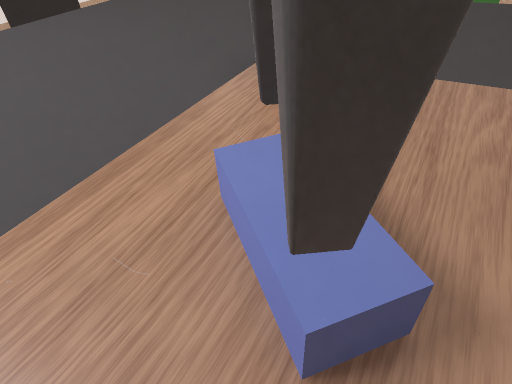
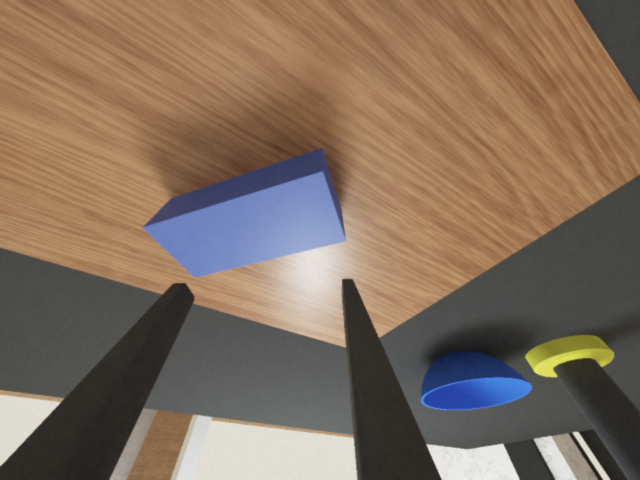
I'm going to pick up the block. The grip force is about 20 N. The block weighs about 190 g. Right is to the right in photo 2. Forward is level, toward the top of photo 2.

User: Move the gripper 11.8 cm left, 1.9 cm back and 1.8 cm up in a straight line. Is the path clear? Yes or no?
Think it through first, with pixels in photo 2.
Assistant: Path of the gripper's tip: [265, 288] to [34, 338]
Height above the table: 7.3 cm to 9.1 cm
Nothing is in the way.
Answer: Yes
